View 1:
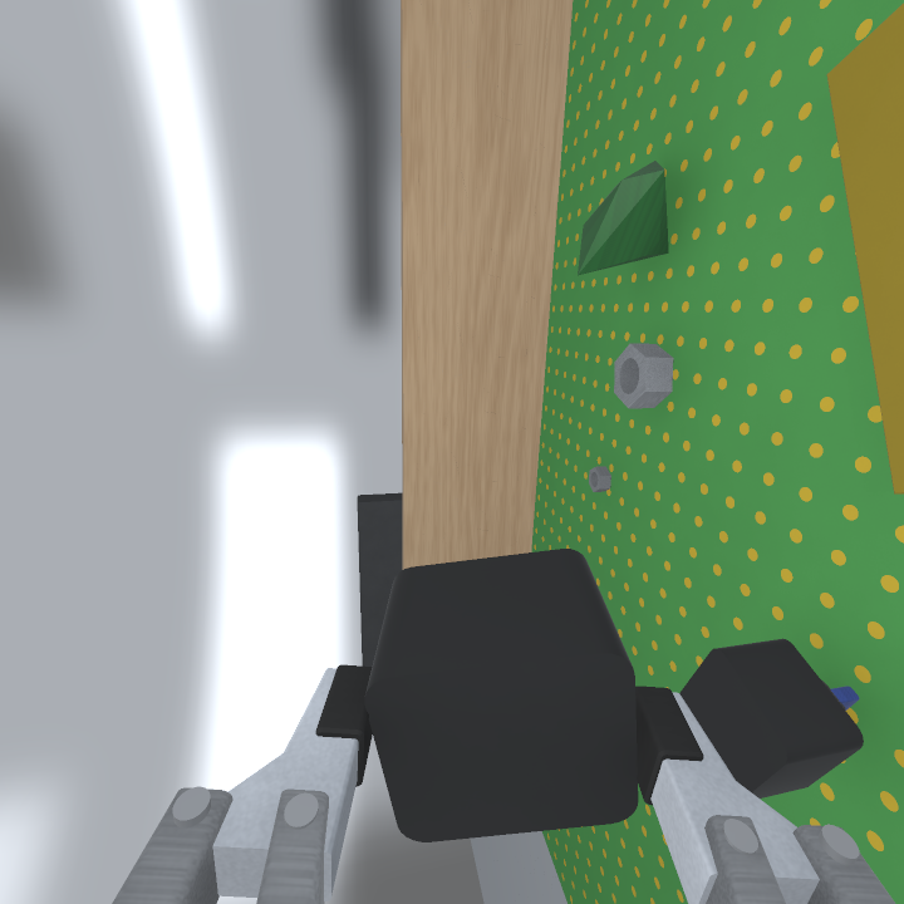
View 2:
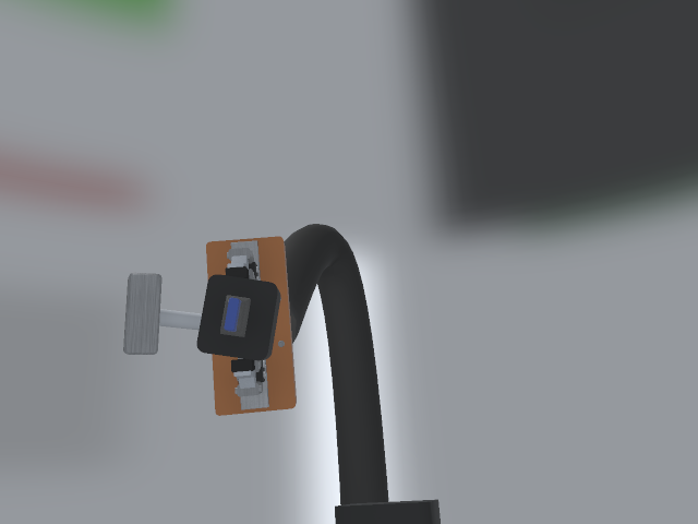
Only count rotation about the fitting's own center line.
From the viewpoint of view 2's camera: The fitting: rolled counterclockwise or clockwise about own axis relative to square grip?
clockwise
